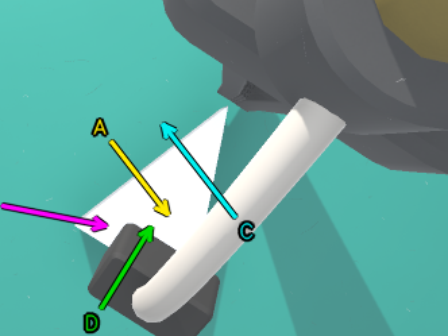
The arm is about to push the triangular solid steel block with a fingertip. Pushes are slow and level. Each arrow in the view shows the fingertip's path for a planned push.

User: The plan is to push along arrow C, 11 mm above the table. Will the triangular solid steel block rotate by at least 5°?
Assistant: Yes.
